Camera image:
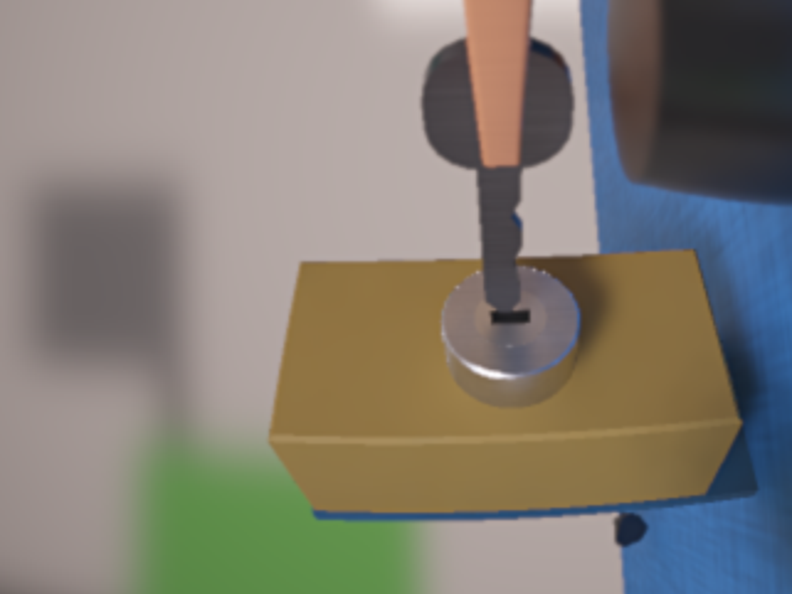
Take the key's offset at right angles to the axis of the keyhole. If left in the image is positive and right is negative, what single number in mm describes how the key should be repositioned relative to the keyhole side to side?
-0.8 mm

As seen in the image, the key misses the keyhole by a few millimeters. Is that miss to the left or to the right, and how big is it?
To the left, 0.8 mm
